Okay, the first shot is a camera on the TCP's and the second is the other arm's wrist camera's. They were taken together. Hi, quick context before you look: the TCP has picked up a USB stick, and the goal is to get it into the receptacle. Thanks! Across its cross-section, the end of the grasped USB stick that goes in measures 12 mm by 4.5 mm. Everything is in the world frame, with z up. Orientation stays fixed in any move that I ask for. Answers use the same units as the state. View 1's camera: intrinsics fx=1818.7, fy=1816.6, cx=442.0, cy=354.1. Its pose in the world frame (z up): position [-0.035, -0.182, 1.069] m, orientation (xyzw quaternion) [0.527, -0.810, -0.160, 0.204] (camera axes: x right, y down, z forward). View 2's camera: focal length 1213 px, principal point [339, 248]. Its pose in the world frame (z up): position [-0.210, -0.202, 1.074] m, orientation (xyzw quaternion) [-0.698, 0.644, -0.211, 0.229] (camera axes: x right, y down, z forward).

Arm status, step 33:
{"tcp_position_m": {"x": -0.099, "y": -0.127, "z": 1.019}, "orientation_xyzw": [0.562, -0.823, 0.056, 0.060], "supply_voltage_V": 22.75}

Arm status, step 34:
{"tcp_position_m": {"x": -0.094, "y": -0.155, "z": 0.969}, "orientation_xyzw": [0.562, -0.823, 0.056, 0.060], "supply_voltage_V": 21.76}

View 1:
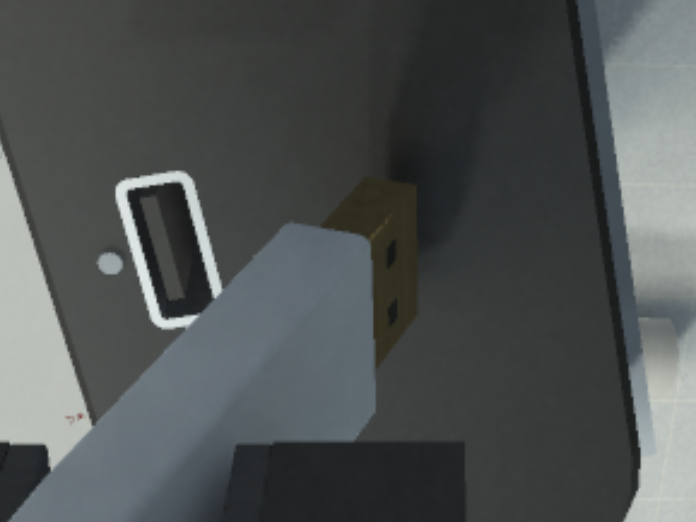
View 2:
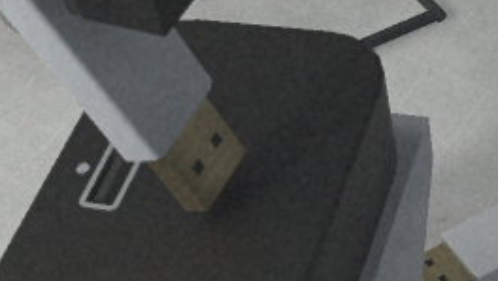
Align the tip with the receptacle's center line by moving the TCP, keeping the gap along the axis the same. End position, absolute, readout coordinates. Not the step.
{"x": -0.089, "y": -0.138, "z": 0.966}
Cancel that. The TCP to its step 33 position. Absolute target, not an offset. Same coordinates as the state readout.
{"x": -0.099, "y": -0.127, "z": 1.019}
